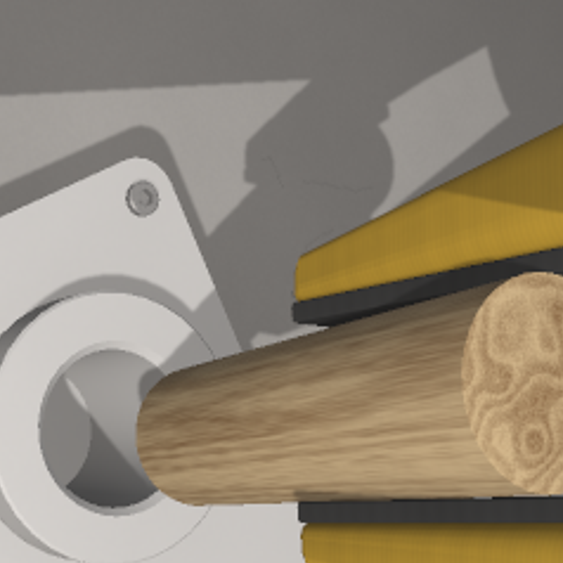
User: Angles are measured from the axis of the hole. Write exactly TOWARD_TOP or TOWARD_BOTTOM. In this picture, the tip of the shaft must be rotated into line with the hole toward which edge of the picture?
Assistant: TOWARD_TOP

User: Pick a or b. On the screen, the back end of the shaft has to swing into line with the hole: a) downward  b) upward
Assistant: a

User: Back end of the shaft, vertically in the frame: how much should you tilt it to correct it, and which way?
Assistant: 4°, down

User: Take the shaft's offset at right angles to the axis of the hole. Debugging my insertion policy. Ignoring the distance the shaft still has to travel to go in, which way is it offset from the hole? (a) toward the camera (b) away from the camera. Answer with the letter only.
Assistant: b

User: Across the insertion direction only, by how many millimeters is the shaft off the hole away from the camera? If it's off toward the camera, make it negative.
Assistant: +8.5 mm

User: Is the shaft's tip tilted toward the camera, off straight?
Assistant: No.

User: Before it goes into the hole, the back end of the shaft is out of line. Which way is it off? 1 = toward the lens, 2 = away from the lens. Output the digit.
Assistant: 1

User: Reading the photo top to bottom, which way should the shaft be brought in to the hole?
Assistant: Toward the top
